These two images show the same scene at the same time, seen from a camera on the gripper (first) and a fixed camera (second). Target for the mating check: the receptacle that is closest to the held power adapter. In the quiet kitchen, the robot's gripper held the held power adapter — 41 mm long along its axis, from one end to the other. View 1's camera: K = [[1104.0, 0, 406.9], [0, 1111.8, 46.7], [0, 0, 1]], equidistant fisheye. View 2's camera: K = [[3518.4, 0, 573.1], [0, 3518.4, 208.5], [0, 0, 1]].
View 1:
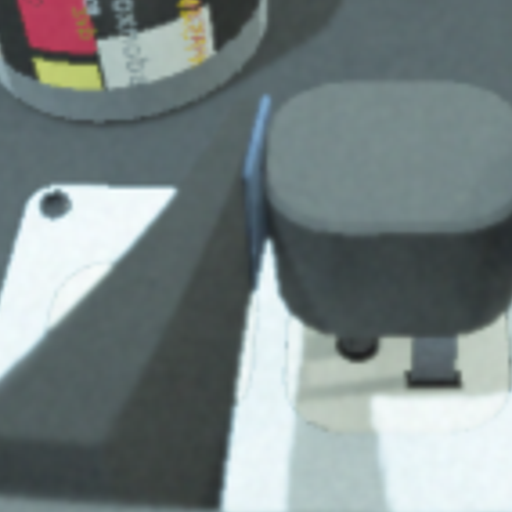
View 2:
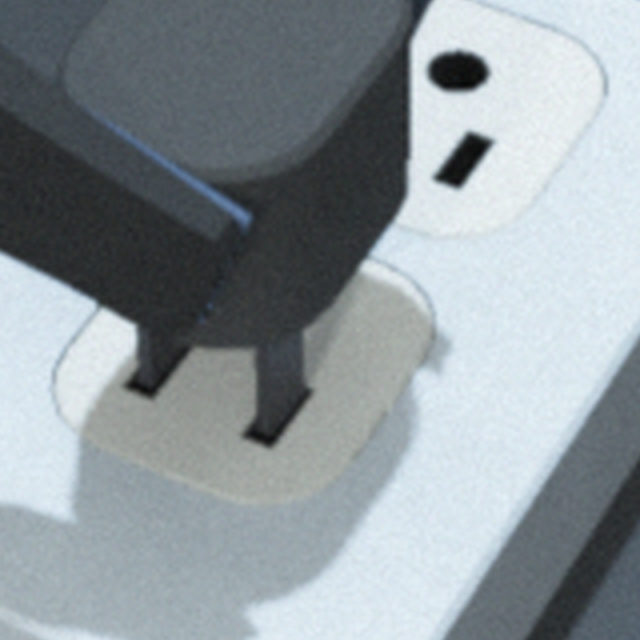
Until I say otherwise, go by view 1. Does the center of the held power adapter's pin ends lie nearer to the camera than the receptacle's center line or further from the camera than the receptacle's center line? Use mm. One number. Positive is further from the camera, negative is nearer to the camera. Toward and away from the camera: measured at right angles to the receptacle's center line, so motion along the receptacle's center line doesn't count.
0.4

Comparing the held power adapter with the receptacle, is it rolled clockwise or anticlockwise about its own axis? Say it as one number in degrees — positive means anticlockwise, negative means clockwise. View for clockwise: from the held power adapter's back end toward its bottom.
0.0

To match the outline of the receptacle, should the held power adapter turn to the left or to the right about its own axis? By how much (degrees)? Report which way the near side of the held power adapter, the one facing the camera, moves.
0.0°
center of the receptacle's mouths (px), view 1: [397, 344]
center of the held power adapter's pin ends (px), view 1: [397, 341]
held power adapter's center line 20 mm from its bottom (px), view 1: [397, 256]
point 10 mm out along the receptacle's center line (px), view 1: [397, 303]
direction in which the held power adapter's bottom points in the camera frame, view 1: [0.00, 0.76, 0.65]
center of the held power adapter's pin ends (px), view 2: [249, 352]
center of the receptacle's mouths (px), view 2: [245, 352]
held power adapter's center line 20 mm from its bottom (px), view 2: [242, 205]
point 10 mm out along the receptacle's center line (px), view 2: [242, 280]
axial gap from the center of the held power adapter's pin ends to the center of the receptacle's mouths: 0.2 mm
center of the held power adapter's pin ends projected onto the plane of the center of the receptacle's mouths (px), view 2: [249, 354]
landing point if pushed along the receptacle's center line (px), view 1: [397, 342]
